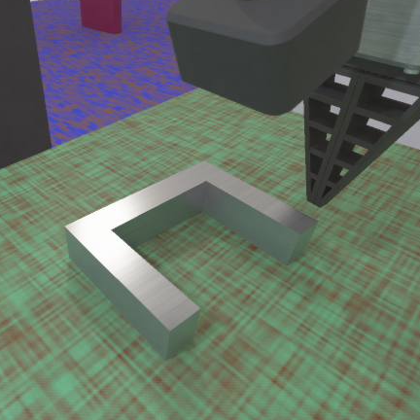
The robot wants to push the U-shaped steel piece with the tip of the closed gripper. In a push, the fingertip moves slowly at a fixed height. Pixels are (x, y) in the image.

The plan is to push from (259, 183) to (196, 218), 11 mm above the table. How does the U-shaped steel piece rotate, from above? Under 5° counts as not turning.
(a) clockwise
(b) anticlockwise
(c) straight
c
